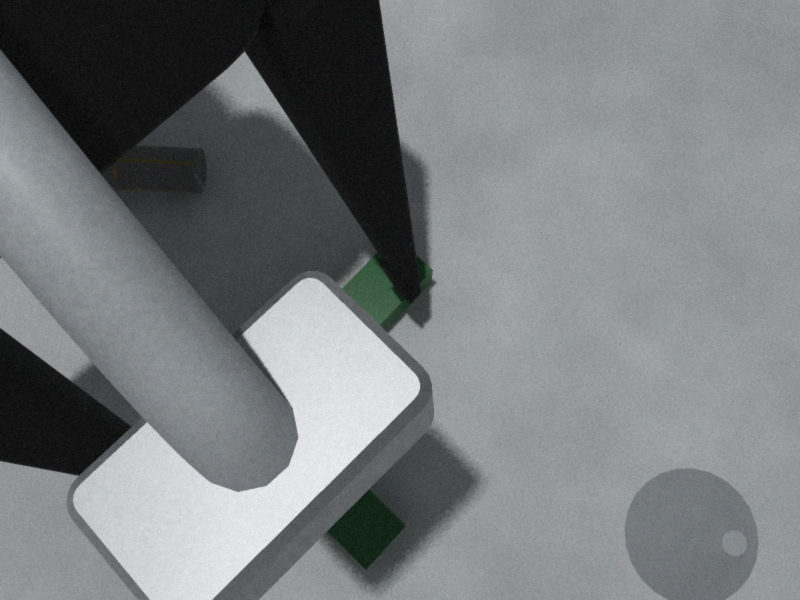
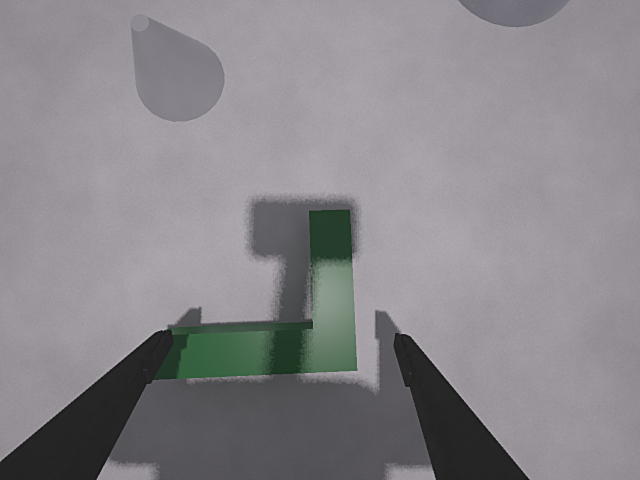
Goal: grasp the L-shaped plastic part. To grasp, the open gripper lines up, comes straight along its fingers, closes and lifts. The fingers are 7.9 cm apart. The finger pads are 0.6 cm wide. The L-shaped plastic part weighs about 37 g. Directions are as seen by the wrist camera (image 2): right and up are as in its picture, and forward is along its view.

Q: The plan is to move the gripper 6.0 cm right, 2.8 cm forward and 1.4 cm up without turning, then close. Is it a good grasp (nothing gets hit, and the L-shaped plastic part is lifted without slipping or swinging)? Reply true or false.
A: false

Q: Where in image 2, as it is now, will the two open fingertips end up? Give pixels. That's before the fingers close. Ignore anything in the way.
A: [337, 284] and [513, 287]

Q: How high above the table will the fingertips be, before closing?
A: 1.0 cm
